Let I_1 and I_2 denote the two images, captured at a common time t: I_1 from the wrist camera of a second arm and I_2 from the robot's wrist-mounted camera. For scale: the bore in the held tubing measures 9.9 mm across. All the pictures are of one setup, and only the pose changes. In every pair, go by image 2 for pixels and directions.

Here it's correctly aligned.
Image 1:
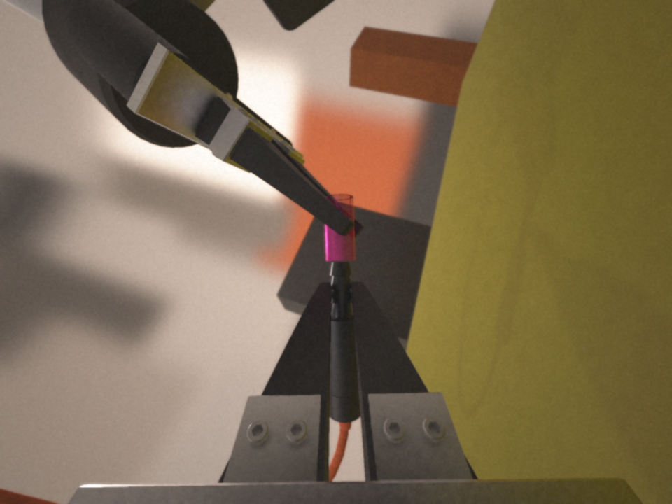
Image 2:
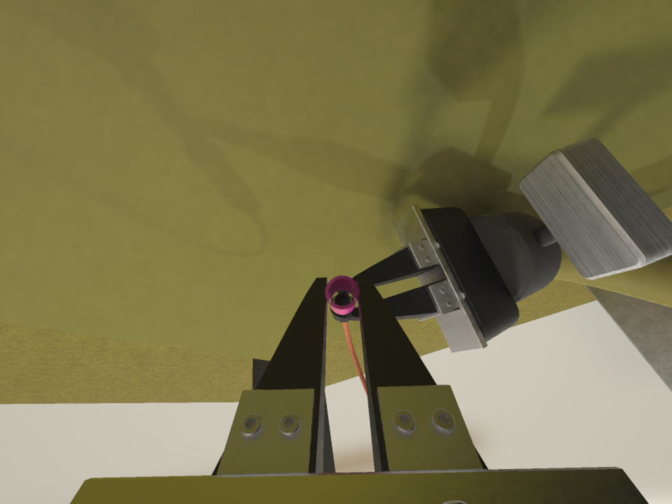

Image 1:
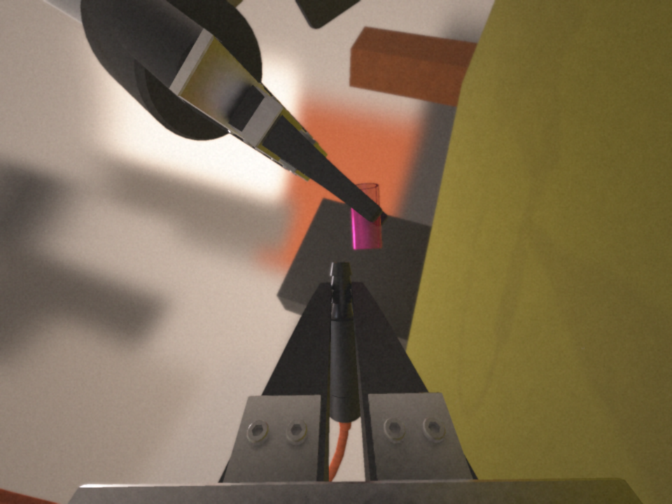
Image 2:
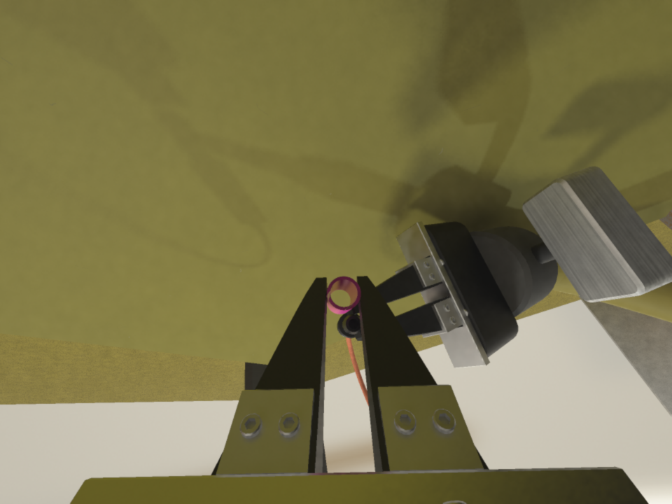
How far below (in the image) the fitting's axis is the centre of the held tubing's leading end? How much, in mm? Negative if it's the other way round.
-10
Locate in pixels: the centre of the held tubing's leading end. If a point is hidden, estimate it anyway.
(339, 300)
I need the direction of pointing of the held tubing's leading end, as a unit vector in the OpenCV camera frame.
[-0.04, 0.28, 0.96]

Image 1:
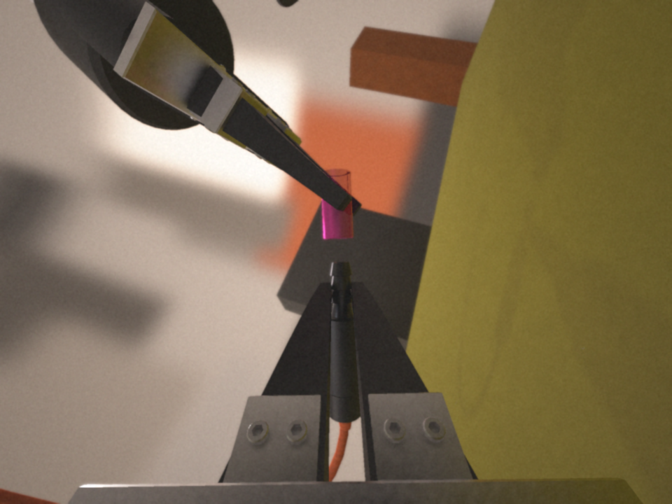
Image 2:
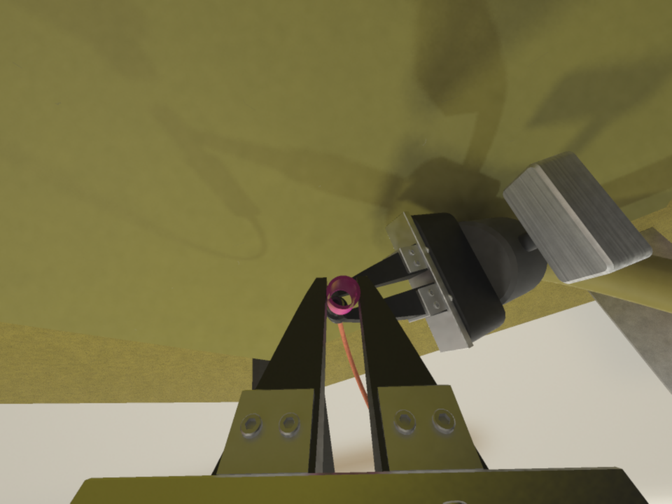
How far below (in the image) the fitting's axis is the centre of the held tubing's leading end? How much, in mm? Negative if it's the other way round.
0
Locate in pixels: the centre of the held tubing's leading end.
(340, 300)
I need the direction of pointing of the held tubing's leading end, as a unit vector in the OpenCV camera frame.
[-0.02, 0.30, 0.96]

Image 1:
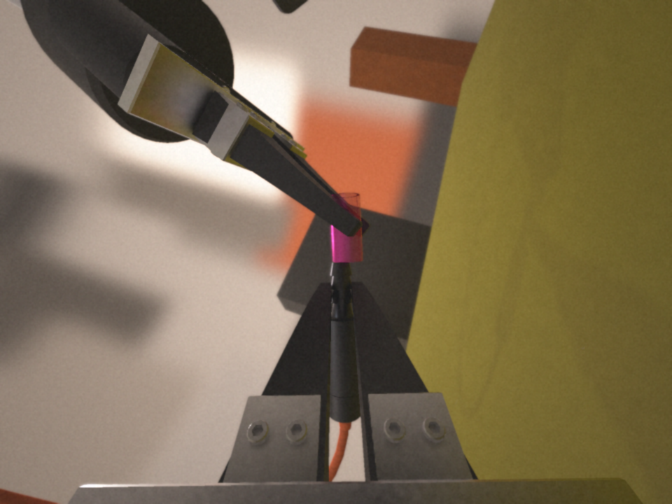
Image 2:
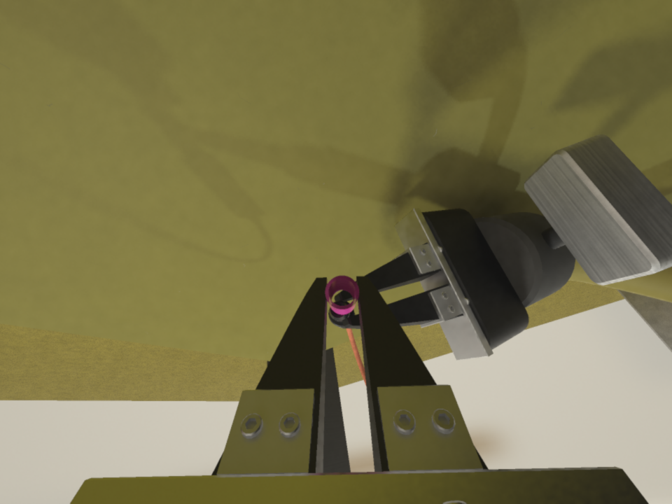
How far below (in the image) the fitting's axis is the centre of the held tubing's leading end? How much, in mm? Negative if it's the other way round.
-4
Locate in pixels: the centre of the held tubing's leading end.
(342, 300)
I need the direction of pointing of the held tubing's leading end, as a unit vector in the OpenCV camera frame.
[0.03, 0.29, 0.96]

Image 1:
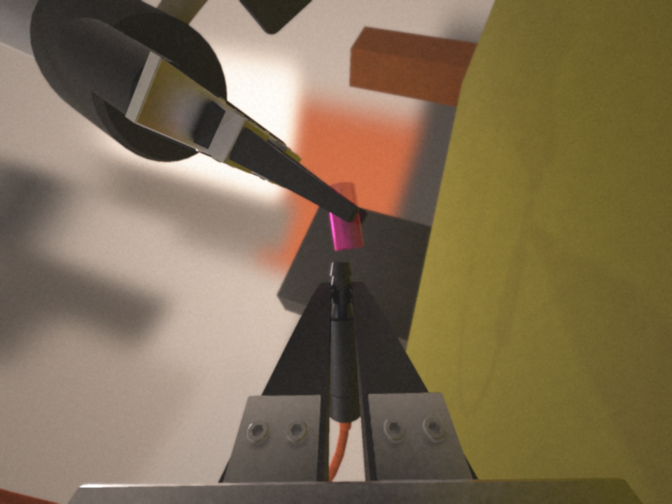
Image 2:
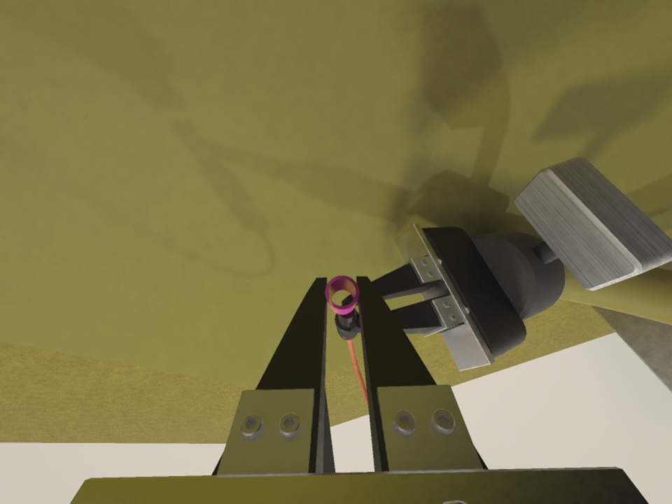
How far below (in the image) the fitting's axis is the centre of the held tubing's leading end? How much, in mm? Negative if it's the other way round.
-3
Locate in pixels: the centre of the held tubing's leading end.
(342, 300)
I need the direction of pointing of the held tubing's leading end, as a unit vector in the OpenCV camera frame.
[0.03, 0.29, 0.96]
